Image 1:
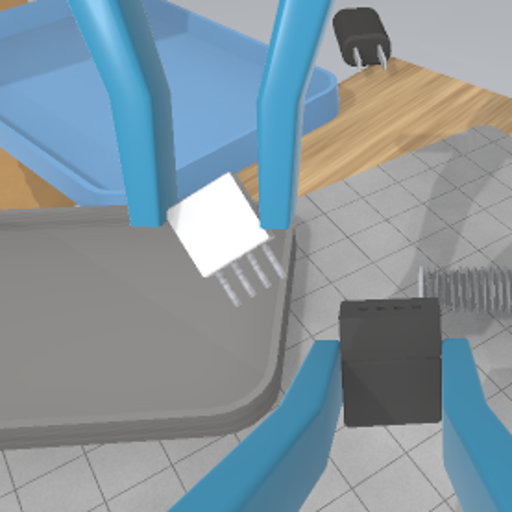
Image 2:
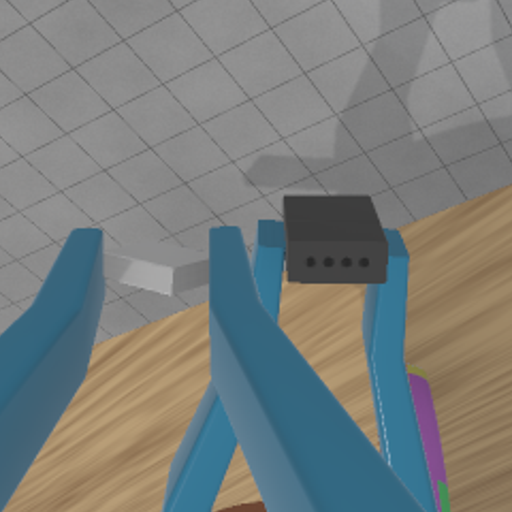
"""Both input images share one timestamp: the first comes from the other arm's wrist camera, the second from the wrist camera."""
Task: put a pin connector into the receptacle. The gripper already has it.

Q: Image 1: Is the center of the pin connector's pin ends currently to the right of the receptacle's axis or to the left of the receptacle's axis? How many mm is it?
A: left, 24.7 mm

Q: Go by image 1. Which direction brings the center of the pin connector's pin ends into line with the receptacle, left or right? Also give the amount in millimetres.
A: right, 24.7 mm

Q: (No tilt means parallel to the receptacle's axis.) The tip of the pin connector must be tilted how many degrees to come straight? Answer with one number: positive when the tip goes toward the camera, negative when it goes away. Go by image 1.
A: -20°

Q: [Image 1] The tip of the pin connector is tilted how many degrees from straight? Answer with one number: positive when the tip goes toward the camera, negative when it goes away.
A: +20°

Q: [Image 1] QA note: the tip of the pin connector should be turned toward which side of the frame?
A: Left

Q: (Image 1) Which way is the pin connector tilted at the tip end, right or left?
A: Right

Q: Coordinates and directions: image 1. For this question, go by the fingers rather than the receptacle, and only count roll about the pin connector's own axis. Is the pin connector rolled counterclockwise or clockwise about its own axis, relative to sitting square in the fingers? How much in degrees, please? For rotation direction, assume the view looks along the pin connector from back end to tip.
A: clockwise, 7°

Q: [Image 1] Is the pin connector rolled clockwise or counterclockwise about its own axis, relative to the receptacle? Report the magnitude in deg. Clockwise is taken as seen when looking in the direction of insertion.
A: clockwise, 1°

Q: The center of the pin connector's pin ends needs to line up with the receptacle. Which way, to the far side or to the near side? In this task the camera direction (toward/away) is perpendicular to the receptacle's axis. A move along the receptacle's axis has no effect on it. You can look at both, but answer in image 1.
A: near side

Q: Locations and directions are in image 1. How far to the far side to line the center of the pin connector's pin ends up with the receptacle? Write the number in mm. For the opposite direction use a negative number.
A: -5.6

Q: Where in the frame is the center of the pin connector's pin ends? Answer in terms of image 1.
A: (261, 291)

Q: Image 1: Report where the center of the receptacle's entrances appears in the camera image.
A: (389, 307)

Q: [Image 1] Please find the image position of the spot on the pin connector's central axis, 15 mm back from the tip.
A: (221, 226)

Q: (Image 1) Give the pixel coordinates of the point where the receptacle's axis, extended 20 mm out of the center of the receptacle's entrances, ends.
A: (386, 208)

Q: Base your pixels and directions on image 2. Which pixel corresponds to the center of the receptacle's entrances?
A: (337, 262)

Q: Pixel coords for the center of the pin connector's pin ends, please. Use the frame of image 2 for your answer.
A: (208, 254)

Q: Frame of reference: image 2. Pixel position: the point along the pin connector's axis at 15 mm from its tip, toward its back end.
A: (162, 265)

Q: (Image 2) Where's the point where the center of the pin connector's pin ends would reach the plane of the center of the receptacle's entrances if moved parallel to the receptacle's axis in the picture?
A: (209, 246)

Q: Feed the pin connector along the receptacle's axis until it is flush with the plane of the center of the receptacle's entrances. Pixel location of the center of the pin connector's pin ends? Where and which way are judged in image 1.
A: (262, 306)

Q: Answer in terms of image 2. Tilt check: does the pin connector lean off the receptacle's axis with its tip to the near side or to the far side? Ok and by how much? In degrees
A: far side, 20°
